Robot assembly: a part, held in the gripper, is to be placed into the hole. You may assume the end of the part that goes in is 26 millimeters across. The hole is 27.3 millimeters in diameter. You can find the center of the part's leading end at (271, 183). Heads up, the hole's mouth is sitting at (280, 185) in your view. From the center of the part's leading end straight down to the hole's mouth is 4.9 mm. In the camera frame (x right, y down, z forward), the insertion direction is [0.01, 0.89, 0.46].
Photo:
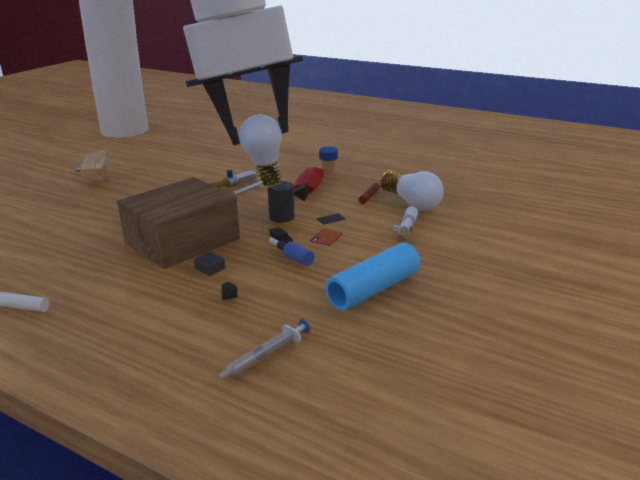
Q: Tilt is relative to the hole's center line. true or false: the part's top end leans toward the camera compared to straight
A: false

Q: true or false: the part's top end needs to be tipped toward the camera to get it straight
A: true
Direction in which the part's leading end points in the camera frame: [0.20, 0.91, 0.37]

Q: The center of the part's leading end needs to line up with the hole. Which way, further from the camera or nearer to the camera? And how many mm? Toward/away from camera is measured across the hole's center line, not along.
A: Can't tell exactly from this view: somewhere between 4 mm nearer and 10 mm further. I'd look again from closer, or from another side.
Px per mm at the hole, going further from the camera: 0.3
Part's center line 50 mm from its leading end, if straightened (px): (269, 141)
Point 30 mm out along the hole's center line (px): (279, 160)
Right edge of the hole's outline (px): (292, 185)
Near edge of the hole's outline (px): (280, 190)
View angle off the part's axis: 75°
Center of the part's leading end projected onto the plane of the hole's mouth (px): (271, 187)
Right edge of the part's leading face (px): (281, 181)

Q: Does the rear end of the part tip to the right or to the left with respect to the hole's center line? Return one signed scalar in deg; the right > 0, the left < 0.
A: -10

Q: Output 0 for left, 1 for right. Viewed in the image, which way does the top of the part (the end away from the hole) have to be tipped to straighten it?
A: 1
